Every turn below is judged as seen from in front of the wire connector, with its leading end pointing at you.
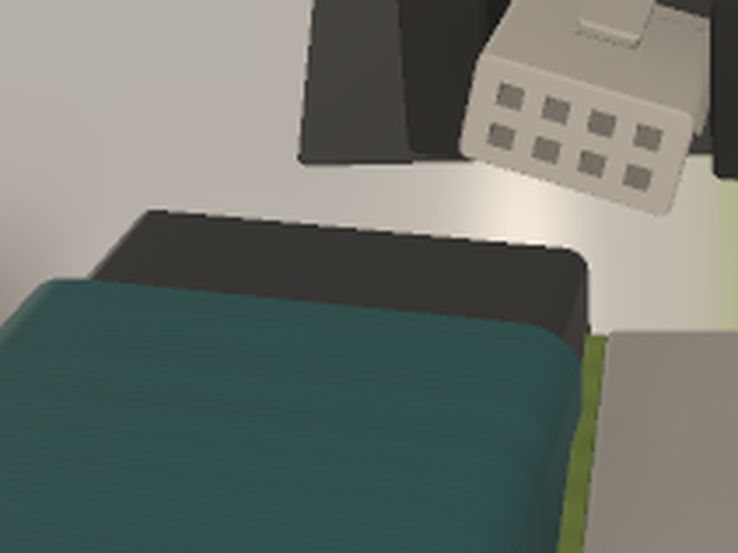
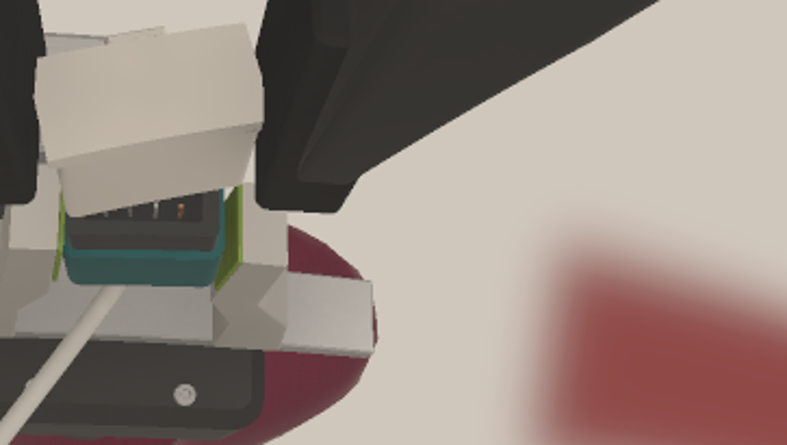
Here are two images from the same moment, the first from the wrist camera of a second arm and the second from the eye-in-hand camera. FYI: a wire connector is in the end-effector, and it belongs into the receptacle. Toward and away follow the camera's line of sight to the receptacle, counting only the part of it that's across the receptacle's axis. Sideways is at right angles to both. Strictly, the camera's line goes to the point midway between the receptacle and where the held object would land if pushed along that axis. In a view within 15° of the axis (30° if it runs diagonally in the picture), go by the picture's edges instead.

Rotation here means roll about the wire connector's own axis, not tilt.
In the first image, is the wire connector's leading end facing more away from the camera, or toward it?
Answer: Toward
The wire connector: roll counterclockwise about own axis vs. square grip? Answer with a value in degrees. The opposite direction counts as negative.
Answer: -13.7
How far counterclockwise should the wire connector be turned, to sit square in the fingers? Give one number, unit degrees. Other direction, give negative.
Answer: 13.7
